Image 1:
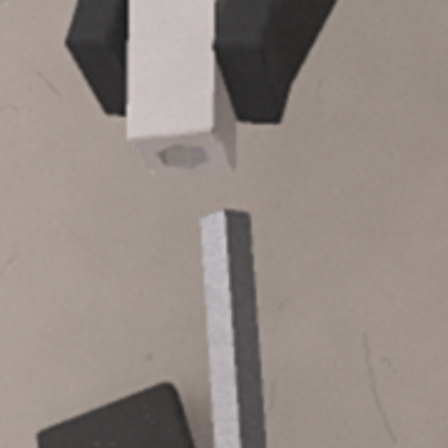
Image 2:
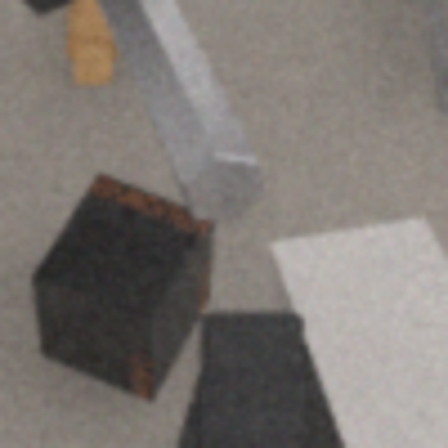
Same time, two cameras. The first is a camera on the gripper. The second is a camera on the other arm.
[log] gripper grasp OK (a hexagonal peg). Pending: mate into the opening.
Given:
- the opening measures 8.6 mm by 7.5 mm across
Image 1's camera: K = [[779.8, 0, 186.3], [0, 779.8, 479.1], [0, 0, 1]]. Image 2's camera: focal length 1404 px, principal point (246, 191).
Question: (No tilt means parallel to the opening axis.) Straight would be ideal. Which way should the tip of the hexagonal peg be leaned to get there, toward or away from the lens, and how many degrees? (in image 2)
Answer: Toward the lens, 2°
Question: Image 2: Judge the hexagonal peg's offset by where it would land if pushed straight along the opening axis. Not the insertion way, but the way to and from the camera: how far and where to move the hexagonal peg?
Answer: 5.9 mm farther from the camera
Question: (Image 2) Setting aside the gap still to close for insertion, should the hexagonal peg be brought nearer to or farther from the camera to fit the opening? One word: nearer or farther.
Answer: farther
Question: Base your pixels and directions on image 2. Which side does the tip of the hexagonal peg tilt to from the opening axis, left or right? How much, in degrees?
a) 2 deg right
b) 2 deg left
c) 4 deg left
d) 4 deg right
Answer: d
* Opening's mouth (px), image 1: (183, 157)
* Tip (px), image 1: (226, 219)
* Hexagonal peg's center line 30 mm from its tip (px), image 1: (239, 423)
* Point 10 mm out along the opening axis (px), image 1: (182, 220)
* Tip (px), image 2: (226, 191)
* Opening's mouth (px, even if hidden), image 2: (346, 294)
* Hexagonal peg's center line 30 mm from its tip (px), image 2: (148, 31)
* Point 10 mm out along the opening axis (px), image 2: (317, 225)
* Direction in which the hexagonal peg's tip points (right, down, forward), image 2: [0.29, 0.56, -0.77]
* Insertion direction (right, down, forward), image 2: [0.20, 0.56, -0.80]
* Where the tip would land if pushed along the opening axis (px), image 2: (254, 272)
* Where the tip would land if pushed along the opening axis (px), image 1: (227, 138)
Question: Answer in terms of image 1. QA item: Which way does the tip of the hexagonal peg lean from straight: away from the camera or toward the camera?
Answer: The tip leans 2° away from the camera.
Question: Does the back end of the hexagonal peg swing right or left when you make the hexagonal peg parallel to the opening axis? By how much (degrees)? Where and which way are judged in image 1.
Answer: Left, 4 deg
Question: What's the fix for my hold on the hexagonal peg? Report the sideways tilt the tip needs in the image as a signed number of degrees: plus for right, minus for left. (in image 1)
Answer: 4°
